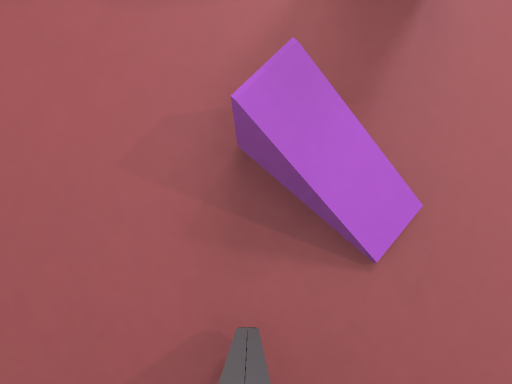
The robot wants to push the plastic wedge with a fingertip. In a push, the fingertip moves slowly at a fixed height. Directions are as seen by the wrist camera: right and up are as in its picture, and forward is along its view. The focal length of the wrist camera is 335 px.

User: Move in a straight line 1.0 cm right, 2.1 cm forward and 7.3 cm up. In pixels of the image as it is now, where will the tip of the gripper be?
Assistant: (275, 125)

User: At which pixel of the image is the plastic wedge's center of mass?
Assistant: (311, 147)

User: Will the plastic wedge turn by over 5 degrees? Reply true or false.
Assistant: true
